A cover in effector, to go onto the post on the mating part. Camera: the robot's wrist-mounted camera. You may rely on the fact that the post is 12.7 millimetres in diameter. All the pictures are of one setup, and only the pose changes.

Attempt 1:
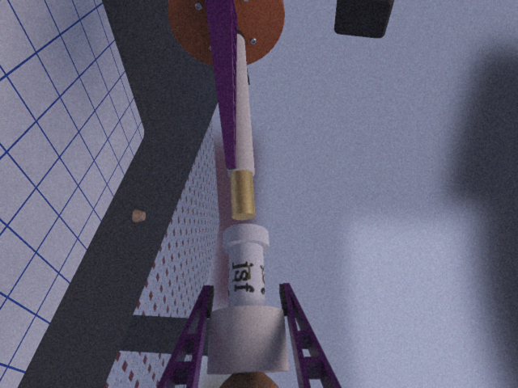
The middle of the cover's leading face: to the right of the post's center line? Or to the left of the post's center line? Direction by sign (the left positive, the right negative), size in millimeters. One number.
-0.6
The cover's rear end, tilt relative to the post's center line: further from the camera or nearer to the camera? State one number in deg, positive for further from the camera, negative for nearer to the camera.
-12
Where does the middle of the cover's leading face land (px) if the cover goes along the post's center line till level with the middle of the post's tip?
[244, 210]

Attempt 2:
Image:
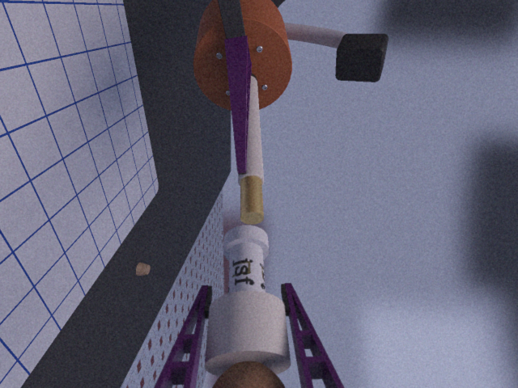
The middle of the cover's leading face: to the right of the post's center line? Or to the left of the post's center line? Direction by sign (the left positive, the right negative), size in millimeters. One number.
3.5
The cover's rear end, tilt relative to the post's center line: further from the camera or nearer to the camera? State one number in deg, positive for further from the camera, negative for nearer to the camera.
-10
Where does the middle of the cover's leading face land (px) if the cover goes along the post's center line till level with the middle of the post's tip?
[245, 218]

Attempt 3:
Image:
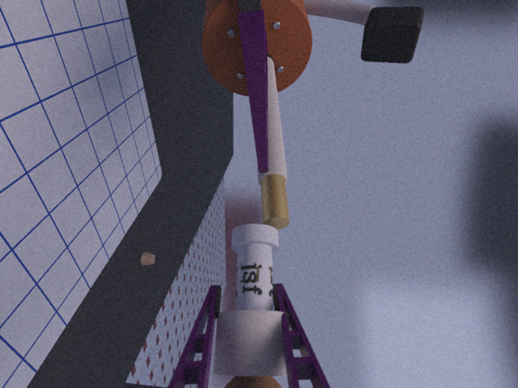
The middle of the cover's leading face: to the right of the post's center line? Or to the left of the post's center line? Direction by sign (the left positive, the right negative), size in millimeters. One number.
10.4
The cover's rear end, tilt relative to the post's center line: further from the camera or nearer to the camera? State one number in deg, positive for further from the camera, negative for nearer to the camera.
5
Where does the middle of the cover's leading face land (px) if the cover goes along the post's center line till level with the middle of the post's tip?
[254, 229]

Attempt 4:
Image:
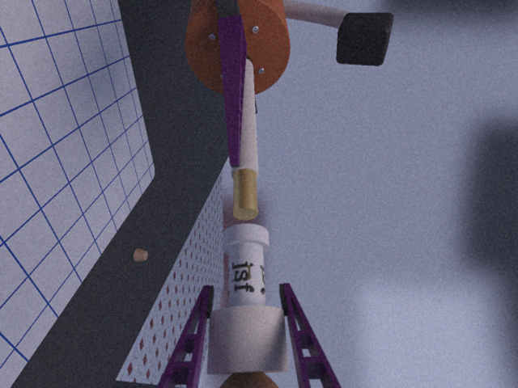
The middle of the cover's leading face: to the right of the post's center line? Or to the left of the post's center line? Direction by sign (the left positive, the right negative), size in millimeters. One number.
0.0
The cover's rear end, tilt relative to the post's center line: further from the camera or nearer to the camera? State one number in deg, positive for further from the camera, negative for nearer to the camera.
0
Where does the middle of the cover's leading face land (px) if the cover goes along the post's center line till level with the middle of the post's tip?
[245, 214]

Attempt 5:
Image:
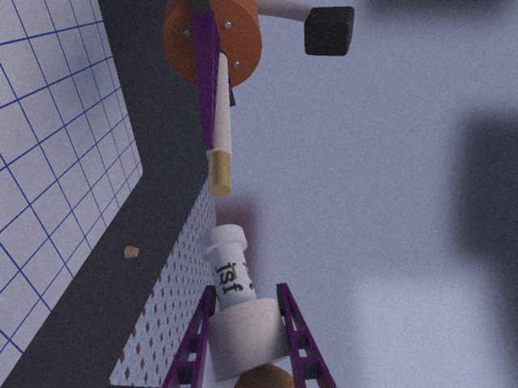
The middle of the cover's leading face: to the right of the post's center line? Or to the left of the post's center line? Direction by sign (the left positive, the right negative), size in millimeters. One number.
-0.2
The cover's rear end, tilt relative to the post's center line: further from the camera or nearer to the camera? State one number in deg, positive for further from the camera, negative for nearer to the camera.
-2
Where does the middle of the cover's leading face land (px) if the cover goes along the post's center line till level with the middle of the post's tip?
[220, 185]
